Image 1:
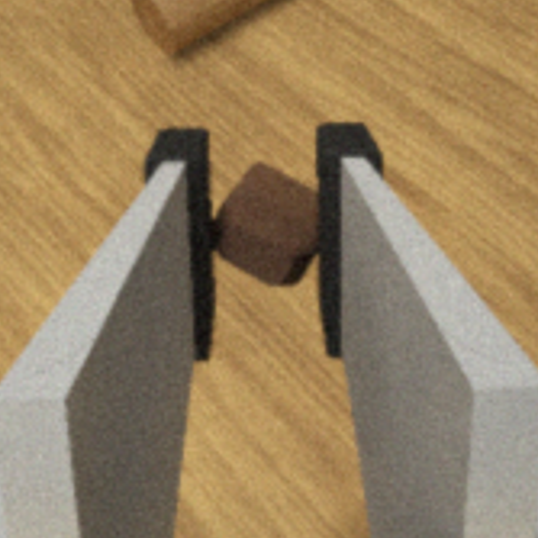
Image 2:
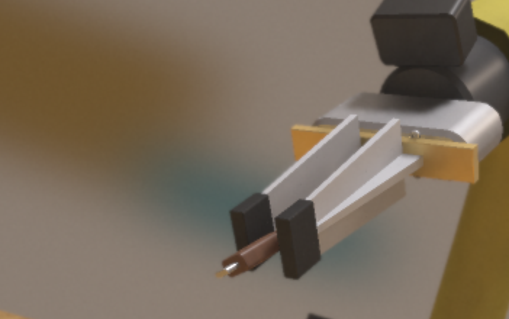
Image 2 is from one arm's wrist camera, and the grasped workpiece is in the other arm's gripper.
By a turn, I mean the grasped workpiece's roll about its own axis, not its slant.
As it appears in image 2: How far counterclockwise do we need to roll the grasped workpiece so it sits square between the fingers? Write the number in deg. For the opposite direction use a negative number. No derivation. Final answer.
-29.4

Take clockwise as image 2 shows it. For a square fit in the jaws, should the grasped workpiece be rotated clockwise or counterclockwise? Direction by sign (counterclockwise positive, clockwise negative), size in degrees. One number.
-29.4

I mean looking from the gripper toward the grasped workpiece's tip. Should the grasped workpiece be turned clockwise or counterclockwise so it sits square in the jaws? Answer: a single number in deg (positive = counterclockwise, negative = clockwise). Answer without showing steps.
+29.4

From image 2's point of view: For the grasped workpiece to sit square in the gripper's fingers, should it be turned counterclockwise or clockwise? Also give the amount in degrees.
29.4 degrees clockwise
